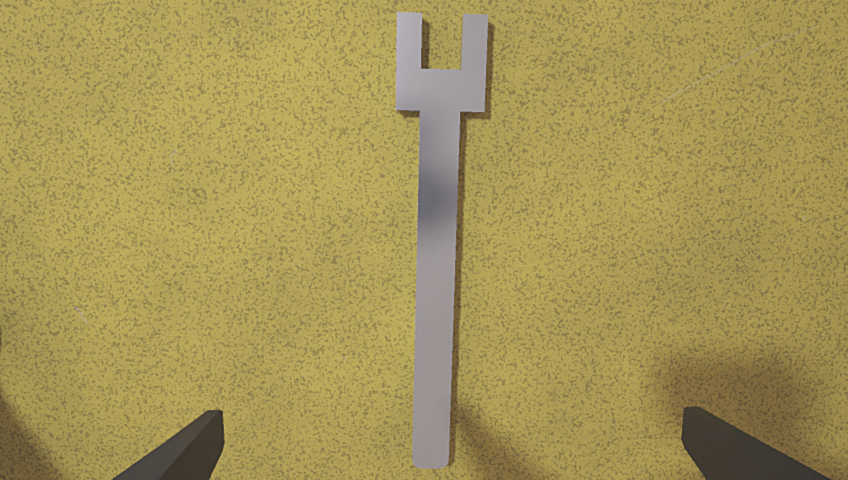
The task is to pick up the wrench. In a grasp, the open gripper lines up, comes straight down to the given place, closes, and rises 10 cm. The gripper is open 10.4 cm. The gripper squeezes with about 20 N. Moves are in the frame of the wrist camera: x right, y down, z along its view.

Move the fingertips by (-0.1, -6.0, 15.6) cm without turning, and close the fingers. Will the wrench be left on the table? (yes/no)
no

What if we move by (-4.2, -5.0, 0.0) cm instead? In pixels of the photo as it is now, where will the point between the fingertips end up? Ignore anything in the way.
(271, 203)

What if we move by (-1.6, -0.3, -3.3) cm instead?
(371, 467)

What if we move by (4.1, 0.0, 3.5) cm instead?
(592, 387)
